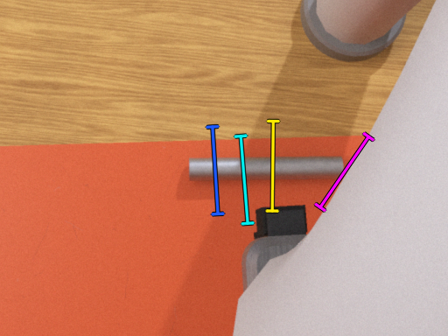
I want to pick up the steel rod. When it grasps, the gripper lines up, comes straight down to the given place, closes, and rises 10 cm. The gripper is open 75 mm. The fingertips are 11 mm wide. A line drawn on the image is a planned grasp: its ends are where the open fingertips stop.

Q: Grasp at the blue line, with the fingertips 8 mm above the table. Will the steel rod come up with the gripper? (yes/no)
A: yes
